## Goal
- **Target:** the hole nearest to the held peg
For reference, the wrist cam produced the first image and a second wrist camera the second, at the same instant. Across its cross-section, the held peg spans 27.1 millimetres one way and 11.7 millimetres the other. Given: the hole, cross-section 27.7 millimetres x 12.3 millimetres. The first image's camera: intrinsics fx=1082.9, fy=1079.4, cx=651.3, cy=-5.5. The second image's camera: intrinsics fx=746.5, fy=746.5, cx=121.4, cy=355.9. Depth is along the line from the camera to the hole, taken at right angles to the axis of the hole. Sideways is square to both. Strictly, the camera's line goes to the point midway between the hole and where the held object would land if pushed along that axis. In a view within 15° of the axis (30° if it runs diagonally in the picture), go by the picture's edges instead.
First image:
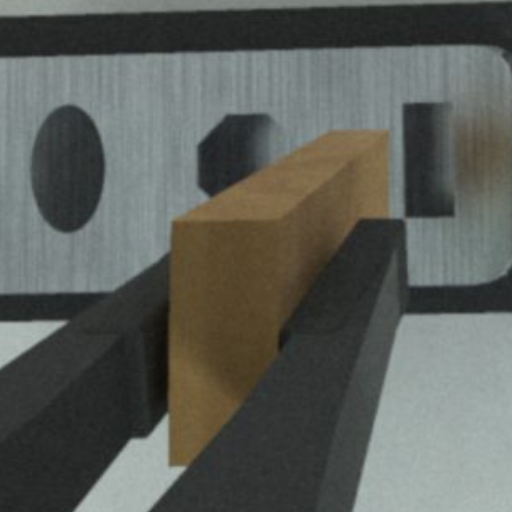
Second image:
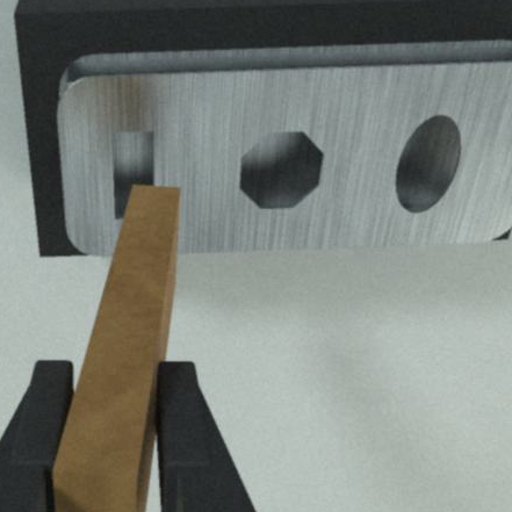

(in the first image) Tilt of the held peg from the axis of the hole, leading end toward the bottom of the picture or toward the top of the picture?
up

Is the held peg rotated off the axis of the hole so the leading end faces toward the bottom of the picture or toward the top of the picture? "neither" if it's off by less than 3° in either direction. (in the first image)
up

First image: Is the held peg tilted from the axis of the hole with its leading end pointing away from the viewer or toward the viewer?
away

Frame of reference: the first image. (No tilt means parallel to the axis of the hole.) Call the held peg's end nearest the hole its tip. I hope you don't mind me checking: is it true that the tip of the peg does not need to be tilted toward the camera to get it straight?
No

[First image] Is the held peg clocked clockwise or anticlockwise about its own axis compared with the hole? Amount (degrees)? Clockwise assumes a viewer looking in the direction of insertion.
1.6° clockwise

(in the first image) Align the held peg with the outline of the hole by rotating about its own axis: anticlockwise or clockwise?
anticlockwise

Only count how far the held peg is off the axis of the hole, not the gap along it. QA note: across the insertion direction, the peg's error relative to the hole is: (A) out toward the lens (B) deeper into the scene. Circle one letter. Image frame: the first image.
B

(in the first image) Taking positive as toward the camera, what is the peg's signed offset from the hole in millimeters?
-4 mm
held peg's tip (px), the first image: (359, 197)
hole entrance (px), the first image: (428, 160)
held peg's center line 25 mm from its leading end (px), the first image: (337, 220)
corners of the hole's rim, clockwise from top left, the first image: (402, 103), (452, 101), (454, 217), (404, 218)
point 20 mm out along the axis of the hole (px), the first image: (406, 168)
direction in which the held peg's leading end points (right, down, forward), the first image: [-0.12, 0.02, 0.99]
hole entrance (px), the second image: (133, 177)
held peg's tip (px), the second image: (155, 236)
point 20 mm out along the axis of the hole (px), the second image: (137, 207)
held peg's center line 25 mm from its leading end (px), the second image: (145, 287)
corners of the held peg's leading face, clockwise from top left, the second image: (132, 184), (180, 187), (175, 284), (131, 281)
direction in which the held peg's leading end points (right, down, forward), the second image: [0.12, -0.58, 0.80]
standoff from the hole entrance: 43 mm
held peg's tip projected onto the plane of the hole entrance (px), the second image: (145, 166)
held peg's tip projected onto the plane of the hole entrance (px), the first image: (414, 173)

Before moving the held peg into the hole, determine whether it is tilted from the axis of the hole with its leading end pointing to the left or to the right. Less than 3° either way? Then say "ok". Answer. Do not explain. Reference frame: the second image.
right

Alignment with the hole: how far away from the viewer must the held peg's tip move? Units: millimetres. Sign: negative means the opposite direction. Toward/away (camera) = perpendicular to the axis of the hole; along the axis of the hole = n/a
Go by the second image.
3
